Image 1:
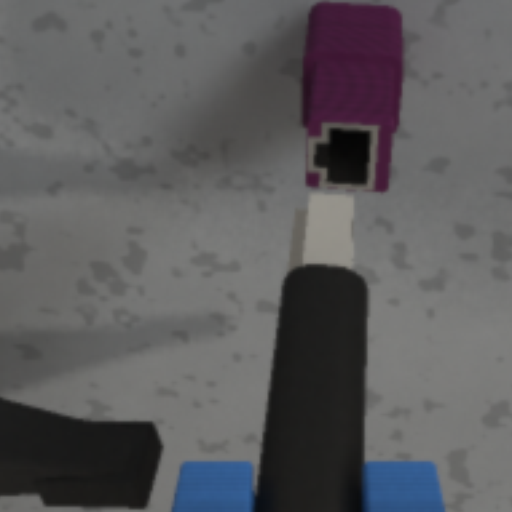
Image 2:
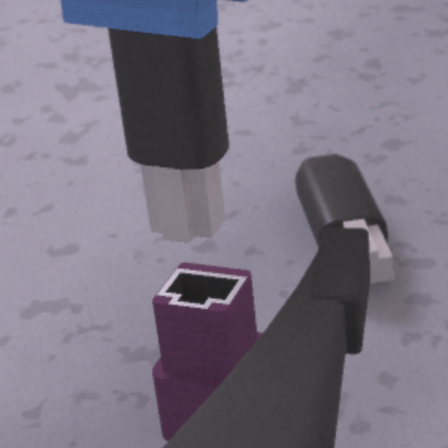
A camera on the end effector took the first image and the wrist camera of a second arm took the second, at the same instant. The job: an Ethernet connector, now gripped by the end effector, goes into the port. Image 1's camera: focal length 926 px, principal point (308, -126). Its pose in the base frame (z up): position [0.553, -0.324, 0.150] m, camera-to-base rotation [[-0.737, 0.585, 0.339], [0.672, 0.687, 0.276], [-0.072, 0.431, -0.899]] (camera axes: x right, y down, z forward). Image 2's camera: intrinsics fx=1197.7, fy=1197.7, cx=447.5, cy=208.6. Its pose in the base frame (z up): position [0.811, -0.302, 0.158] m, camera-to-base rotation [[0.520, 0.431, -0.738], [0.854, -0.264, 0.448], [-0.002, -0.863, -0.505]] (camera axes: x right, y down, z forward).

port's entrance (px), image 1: (348, 157)
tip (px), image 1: (331, 221)
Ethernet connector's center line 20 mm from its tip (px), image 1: (322, 337)
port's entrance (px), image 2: (202, 286)
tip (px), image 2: (188, 226)
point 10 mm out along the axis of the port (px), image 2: (196, 240)
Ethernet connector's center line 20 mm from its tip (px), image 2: (175, 127)
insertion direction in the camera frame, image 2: [0.00, 0.86, 0.51]
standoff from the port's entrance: 14.4 mm
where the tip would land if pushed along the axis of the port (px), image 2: (197, 292)
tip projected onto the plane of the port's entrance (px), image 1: (335, 155)
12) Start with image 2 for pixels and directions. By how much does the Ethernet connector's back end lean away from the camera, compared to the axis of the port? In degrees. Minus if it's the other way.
-1
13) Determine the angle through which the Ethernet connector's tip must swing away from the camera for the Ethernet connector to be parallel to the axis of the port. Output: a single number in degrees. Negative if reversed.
-1
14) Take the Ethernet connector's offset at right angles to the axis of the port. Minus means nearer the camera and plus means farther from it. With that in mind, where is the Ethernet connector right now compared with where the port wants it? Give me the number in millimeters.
-1.8 mm
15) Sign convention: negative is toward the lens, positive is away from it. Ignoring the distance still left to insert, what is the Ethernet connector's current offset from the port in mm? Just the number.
-1.8
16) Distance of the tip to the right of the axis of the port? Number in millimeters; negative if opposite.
-1.1
